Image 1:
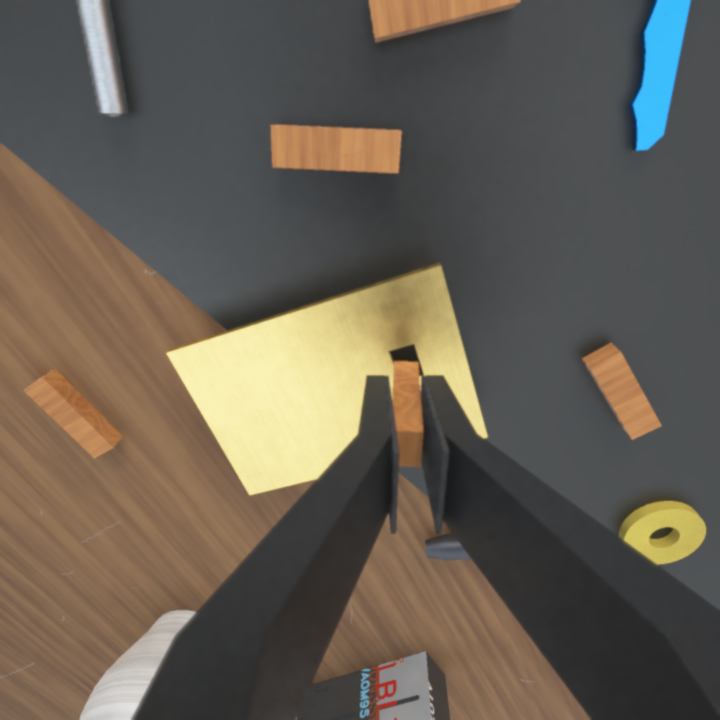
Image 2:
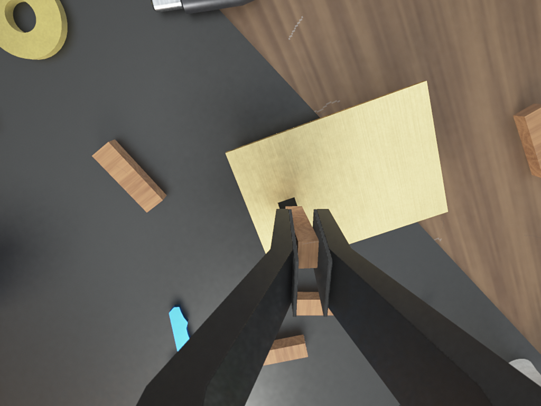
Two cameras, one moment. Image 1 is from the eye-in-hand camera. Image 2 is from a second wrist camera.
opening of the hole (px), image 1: x=406, y=363
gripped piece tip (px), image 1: x=405, y=377
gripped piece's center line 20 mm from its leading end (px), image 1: x=405, y=419
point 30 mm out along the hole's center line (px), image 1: x=412, y=424
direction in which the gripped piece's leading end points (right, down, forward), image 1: [0.08, -0.47, 0.88]
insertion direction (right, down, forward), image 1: [0.05, -0.46, 0.89]
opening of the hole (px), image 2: x=289, y=210
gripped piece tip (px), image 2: x=293, y=217
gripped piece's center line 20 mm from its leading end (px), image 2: x=302, y=239
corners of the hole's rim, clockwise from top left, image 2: x=277, y=202, x=294, y=197, x=301, y=218, x=285, y=224
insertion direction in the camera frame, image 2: [-0.05, -0.34, 0.94]
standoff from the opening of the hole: 7.6 mm
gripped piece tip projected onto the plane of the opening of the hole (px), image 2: x=291, y=210
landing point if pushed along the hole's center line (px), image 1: x=403, y=363
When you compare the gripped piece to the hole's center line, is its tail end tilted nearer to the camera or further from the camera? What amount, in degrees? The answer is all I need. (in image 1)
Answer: 0°
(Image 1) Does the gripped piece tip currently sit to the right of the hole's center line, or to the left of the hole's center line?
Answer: left
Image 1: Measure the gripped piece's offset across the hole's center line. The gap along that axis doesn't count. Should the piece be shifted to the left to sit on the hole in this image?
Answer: No
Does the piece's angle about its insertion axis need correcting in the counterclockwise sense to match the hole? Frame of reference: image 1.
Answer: Yes.
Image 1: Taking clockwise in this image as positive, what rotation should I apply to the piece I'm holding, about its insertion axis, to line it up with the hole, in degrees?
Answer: -19°
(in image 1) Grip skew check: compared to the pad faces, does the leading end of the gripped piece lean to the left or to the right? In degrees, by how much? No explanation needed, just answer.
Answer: 4° right
